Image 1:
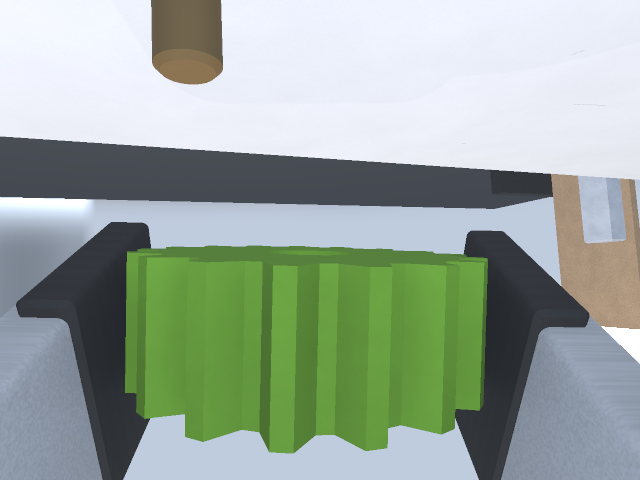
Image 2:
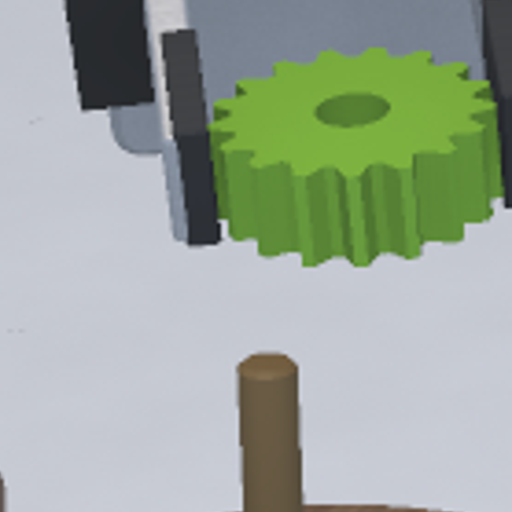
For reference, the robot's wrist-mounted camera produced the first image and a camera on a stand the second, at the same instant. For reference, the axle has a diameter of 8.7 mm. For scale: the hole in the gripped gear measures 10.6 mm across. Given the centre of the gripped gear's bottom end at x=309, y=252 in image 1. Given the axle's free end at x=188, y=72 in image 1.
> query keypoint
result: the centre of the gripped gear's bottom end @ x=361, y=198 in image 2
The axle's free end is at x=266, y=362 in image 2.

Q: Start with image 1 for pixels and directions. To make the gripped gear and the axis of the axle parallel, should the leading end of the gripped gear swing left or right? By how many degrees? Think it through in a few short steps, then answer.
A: Leading end at x=309, y=252
10 mm back along its center line: x=308, y=335
If it were straight, that would be at x=313, y=337
The difference has a component of 4.3 px left
At about 8.35 px/mm, that's 4.3 / 8.35 = 0.5 mm
Its tail end leans asin(0.5 / 10) = 3° that way, so its leading end points right
Answer: 3° left

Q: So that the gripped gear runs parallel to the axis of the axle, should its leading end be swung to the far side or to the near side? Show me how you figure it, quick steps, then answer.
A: Leading end at x=309, y=252
10 mm back along its center line: x=308, y=335
If it were straight, that would be at x=313, y=337
The difference has a component of 1.7 px to the far side
At about 1.48 px/mm, that's 1.7 / 1.48 = 1.1 mm
Its tail end leans asin(1.1 / 10) = 6° that way, so its leading end points to the near side
Answer: Far side

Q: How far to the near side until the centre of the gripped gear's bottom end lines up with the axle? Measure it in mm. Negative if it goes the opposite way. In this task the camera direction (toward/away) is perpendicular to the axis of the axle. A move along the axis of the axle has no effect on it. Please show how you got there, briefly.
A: Image 1: leading end at x=309, y=252, axle at x=188, y=72
Image 2: leading end at x=361, y=198, axle at x=266, y=362
Let g be the gap along the axis, d the offset away from image 1's camera, and s the offset to the right in image 1
s ≈ 14.1 mm
In image 1 it looks 19.2 mm out along the axis: 0.91 g + 0.42 d - 0.05 s = 19.2
In image 2 it looks 22.6 mm out along the axis: 0.92 g - 0.4 d - 0.03 s = 22.6
Solving: g = 23.5 mm, d = -3.5 mm
Answer: -3.5

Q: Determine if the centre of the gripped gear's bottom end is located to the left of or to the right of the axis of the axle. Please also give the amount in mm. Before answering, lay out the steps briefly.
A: Leading end at x=309, y=252, axle at x=188, y=72
Gap along the axis ≈ 23.7 mm
Pushed straight on, it lands at x=301, y=62
Its miss has a component of 113.4 px right
Scale that way ≈ 8.07 px/mm
Offset = 113.4 / 8.07 = 14.1 mm
Answer: 14.1 mm right
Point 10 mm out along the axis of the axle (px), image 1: x=190, y=149
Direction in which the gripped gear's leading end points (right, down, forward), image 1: [0.02, -1.00, -0.02]
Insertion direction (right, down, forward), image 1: [-0.05, -1.00, 0.09]
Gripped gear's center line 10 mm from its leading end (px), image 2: x=355, y=136
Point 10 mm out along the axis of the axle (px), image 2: x=263, y=298
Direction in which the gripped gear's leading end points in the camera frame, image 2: [0.04, 0.87, 0.49]
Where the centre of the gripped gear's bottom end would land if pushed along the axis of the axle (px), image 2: x=366, y=350

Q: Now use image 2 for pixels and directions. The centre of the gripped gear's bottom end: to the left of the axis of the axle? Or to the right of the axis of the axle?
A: Right

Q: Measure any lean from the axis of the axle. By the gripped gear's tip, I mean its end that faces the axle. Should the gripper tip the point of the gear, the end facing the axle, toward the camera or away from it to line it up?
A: Toward the camera
